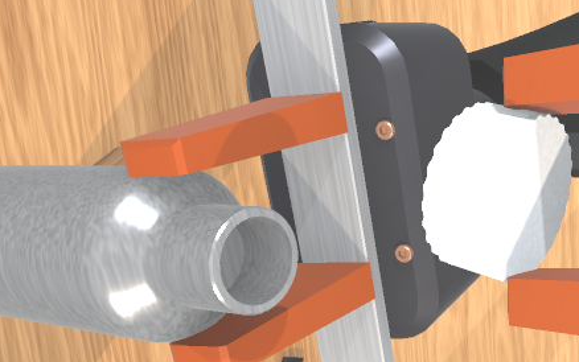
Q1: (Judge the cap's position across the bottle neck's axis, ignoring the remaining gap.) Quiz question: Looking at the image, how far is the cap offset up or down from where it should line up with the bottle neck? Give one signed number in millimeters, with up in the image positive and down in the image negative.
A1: +15.4 mm

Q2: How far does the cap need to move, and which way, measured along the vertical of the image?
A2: 15.4 mm toward the bottom

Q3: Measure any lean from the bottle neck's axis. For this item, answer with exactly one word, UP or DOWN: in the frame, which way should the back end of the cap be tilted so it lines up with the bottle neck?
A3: UP

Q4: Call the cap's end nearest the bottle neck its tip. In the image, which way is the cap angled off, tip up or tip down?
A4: Tip up

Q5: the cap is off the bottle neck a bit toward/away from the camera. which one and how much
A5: toward, 2.1 mm
